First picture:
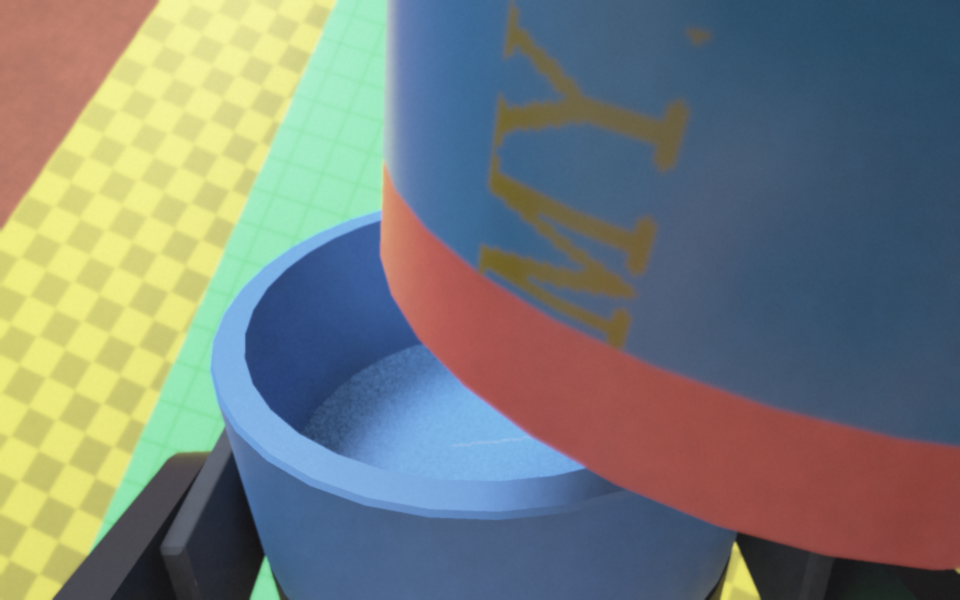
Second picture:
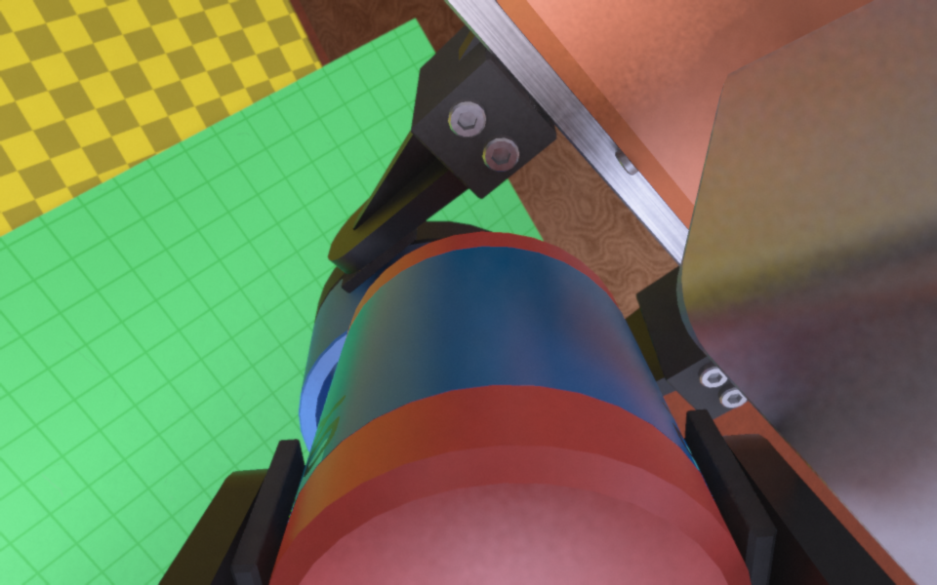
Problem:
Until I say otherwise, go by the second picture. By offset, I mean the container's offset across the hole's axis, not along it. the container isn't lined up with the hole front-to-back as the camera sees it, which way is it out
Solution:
forward, toward the camera
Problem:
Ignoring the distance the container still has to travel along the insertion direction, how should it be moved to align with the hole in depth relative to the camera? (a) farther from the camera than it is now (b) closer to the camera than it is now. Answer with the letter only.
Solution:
a
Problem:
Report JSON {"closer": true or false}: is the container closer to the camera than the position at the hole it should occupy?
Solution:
{"closer": true}
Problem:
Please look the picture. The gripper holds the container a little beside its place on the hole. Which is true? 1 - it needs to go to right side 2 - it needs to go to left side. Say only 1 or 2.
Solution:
2
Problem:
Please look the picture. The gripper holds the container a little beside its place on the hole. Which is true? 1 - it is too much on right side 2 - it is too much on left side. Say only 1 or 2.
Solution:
1
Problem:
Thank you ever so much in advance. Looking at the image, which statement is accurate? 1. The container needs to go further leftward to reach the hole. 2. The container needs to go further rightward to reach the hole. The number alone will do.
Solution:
1
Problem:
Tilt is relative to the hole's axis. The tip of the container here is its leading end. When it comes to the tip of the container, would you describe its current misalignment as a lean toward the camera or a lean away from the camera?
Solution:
Away
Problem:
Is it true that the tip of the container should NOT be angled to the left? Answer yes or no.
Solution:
no
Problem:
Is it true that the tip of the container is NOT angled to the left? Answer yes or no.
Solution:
yes
